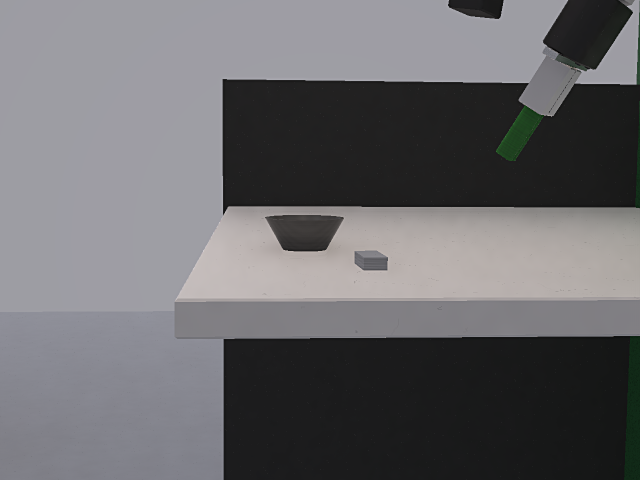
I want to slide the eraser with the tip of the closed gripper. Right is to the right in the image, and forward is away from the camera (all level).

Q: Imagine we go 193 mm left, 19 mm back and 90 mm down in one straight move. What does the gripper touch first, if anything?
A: Nothing
